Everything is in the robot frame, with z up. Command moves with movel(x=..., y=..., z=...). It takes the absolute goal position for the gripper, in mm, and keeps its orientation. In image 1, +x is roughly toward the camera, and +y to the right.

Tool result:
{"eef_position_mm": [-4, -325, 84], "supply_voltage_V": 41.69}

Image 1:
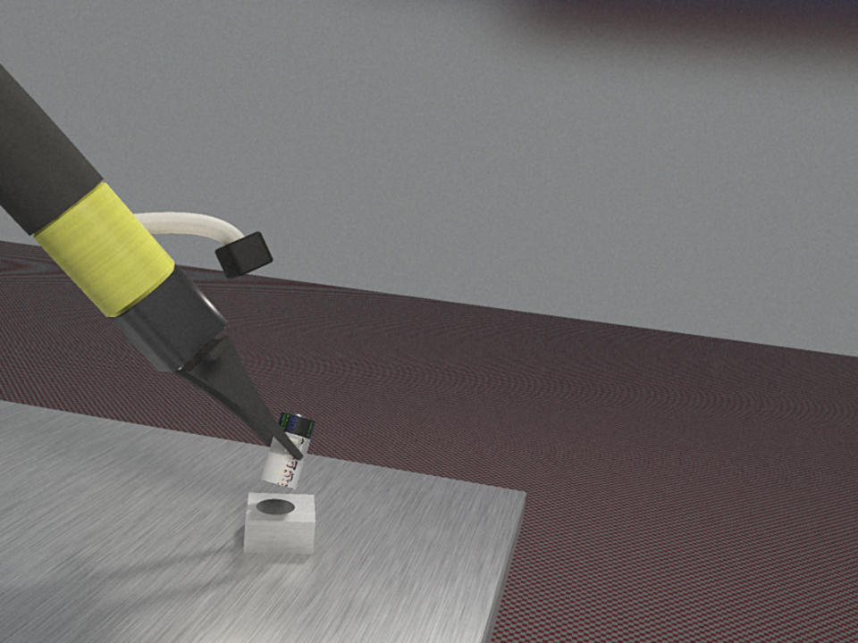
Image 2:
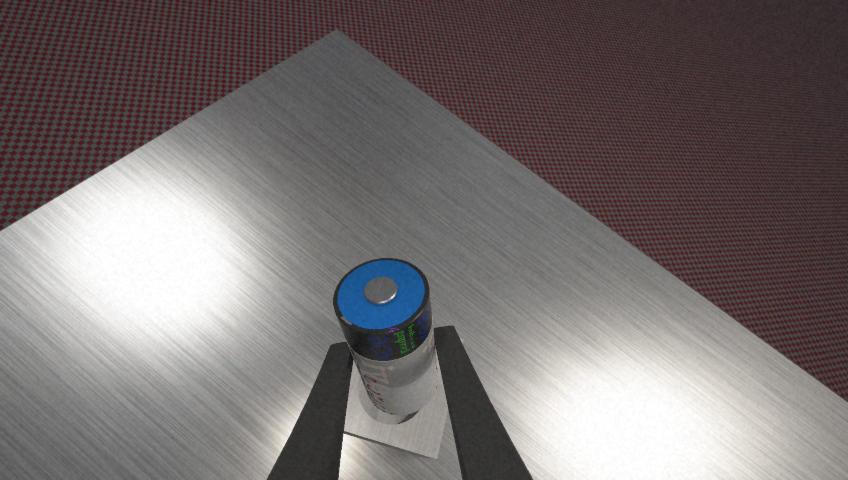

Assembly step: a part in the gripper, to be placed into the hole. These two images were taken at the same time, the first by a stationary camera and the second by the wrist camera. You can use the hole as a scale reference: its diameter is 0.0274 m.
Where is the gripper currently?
[-4, -325, 84]
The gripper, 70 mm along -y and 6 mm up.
movel(x=-4, y=-395, z=90)
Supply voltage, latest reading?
41.69 V
